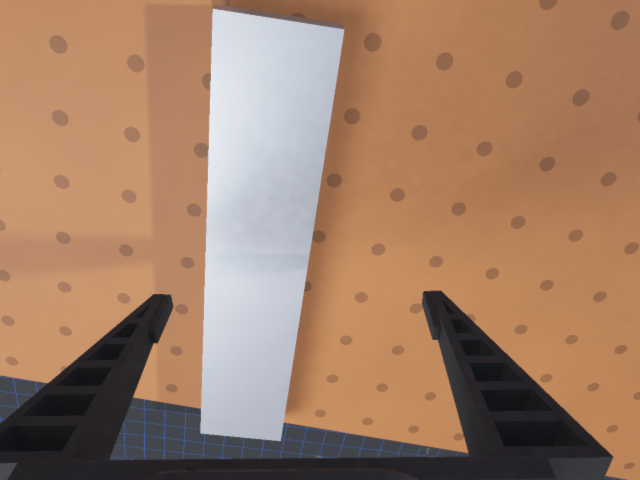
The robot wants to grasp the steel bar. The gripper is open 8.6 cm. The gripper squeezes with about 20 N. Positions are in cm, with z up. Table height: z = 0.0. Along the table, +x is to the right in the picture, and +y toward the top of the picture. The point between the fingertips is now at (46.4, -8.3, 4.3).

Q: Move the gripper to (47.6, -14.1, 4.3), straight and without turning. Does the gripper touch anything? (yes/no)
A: no

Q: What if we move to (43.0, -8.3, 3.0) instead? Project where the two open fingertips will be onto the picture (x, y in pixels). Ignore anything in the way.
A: (88, 279) and (321, 276)

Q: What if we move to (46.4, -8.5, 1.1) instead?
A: (194, 256) and (407, 253)
